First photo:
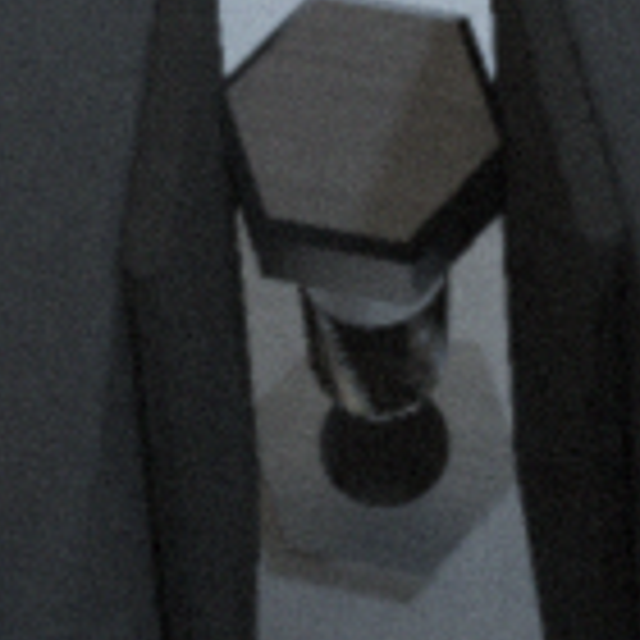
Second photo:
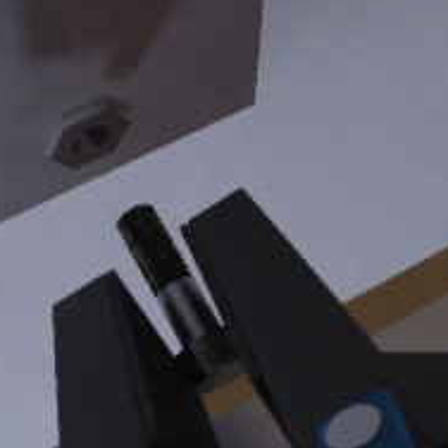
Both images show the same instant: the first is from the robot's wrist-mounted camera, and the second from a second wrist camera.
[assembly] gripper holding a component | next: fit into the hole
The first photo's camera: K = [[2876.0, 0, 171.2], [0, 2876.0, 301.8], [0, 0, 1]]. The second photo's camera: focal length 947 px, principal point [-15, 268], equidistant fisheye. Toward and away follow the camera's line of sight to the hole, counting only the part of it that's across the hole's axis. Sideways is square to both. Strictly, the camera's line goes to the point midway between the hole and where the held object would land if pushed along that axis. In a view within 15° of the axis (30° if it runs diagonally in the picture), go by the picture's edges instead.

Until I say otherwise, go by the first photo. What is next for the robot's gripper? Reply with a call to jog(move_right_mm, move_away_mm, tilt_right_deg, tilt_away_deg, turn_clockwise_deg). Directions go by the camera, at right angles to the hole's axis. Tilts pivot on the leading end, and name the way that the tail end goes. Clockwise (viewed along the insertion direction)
jog(0.0, 0.0, 0, 0, 0)
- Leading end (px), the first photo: [378, 353]
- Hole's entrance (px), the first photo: [384, 443]
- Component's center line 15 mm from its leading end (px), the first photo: [369, 228]
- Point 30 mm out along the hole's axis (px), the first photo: [368, 218]
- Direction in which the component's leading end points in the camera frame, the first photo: [0.09, 0.33, 0.94]
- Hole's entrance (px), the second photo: [90, 140]
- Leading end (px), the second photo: [134, 216]
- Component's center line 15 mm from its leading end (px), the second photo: [185, 307]
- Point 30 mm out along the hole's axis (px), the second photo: [189, 314]
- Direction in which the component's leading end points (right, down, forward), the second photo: [-0.38, -0.81, 0.45]
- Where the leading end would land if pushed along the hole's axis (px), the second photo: [90, 140]
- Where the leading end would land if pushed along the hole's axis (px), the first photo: [385, 444]
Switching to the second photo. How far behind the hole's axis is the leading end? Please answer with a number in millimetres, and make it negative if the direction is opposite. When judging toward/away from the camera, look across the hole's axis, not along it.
0.0
